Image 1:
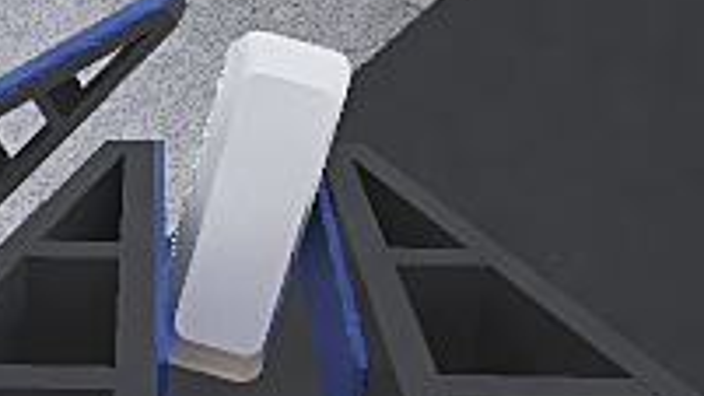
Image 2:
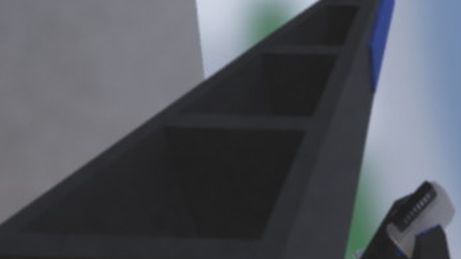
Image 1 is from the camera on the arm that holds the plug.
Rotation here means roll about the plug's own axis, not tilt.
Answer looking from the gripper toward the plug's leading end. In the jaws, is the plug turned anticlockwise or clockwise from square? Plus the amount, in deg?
14° clockwise
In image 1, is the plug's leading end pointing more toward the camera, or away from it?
away
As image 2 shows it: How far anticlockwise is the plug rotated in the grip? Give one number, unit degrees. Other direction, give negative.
14
